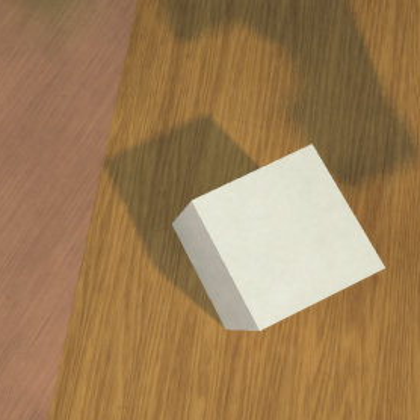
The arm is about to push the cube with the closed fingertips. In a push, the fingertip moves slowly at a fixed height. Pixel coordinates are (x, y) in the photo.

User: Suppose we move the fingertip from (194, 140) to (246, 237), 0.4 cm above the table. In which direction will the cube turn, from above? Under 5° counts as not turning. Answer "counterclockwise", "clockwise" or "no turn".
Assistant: no turn
